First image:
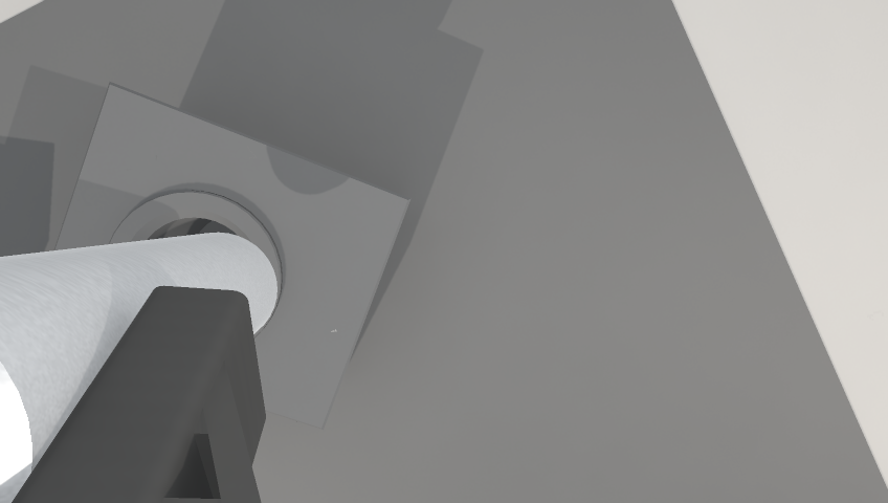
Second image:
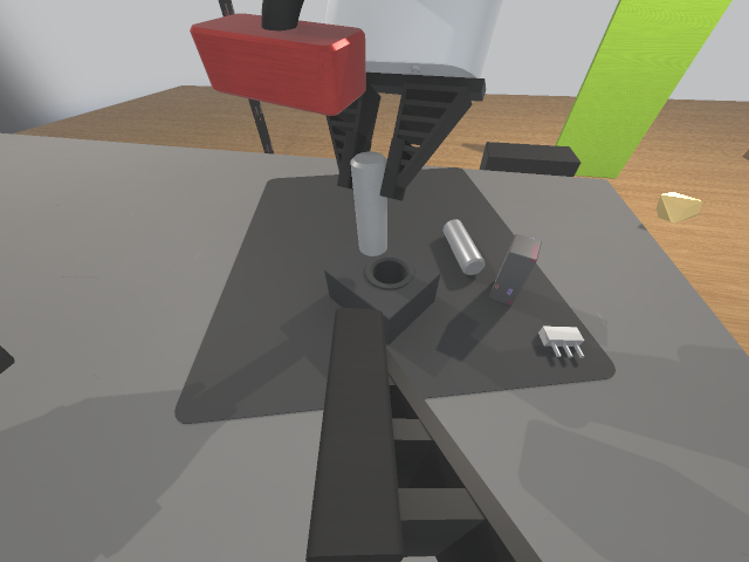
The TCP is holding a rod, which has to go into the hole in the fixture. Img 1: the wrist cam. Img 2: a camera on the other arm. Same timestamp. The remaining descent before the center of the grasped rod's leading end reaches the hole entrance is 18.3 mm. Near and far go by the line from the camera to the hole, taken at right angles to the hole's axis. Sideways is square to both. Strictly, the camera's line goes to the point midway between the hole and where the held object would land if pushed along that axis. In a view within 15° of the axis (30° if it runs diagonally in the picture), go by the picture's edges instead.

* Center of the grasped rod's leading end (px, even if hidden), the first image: (223, 287)
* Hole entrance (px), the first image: (192, 276)
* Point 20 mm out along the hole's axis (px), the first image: (148, 293)
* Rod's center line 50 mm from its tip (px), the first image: (33, 370)
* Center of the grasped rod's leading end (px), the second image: (373, 248)
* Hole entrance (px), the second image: (389, 270)
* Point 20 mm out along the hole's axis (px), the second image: (389, 250)
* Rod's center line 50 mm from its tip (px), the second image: (370, 186)
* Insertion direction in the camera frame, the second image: [0.02, 0.70, 0.72]
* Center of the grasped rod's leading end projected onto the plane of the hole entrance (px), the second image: (373, 266)
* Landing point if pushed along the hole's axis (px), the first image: (251, 273)
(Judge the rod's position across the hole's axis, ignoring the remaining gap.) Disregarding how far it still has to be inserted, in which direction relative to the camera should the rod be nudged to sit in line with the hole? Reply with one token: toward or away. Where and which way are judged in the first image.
away
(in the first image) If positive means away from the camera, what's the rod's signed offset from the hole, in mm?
-12.4 mm
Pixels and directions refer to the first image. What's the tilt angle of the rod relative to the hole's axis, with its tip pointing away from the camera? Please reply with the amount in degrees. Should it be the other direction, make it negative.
0.9
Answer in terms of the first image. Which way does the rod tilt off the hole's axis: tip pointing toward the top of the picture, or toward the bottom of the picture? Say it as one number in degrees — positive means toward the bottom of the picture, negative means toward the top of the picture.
0.9
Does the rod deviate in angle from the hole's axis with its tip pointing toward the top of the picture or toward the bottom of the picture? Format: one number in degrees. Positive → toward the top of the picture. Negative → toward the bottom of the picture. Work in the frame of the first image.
-0.9
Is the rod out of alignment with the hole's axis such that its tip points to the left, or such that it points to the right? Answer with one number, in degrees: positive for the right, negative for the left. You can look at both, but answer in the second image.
0.9
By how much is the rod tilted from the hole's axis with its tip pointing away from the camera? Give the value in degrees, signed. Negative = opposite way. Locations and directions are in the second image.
0.9
